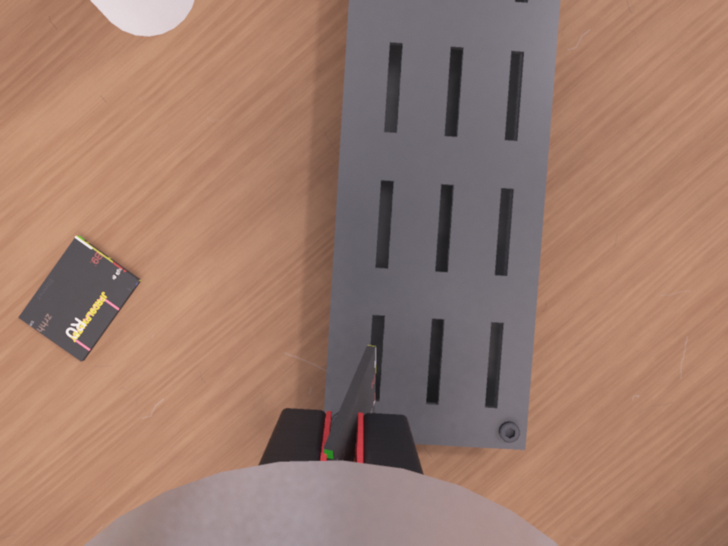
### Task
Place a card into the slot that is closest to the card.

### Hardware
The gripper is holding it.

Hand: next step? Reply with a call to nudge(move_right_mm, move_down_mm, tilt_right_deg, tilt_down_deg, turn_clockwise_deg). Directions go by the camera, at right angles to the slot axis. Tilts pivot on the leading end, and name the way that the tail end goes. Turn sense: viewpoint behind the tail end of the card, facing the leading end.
nudge(2.2, -0.5, 16, -27, 0)
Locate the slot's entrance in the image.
(375, 358)
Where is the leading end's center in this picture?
(371, 383)
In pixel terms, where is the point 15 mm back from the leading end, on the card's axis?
(354, 428)
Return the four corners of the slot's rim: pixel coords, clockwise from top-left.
(372, 314), (385, 315), (379, 401), (366, 400)
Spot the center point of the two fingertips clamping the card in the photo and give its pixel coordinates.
(343, 436)
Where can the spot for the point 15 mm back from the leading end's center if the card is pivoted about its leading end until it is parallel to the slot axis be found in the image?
(373, 400)
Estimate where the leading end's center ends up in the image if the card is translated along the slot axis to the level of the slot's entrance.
(368, 360)
